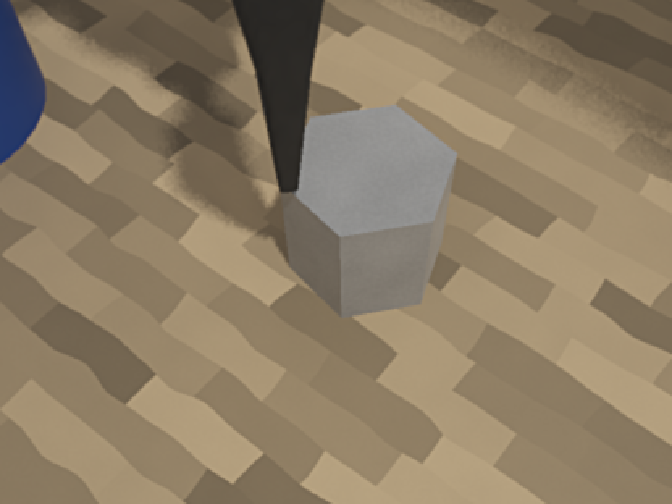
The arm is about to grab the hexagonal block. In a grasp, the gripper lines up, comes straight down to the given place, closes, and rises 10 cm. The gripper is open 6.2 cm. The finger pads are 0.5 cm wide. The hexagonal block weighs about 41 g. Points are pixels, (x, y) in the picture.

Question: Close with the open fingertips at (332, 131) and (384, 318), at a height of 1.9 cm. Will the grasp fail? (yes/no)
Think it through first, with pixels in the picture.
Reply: Way in: clear.
The fingers overlap it by 1.7 cm from their tips.
Width at the pads: 3.7 cm
Once gripped, the pads press on it head-on.
Weight: about 41 g
Center of mass: (367, 214), 0.3 cm horizontally from the middle of where it's gripped
The pads can hold that.
Answer: no
